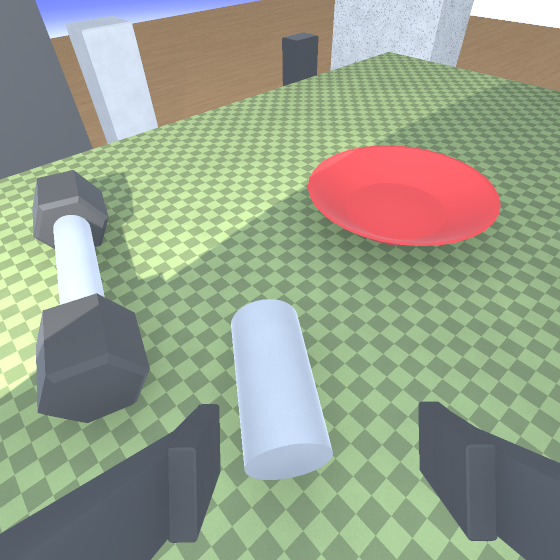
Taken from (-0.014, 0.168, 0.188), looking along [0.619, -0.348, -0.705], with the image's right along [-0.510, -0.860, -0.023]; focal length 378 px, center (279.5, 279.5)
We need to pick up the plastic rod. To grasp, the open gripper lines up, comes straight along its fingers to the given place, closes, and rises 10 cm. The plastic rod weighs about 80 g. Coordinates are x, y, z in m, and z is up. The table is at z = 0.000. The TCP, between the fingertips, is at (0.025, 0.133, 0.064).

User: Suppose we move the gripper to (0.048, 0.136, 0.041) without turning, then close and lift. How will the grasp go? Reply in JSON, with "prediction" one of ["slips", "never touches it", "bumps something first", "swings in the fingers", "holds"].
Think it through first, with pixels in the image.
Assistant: Open fingertips: (197, 416) and (357, 414)
Their height above the table: 0.041 m
Way in: clear.
The fingers overlap it by 0.005 m from their tips.
They meet a corner or a slope.
That's too steep for friction to hold.
Answer: {"prediction": "slips"}
